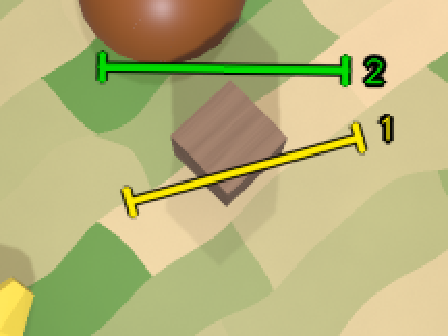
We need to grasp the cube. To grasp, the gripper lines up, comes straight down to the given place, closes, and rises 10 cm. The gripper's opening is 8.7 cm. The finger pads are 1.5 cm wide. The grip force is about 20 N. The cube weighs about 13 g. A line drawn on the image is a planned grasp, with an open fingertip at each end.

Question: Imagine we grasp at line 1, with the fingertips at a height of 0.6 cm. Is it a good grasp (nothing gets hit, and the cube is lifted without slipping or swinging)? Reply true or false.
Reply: true
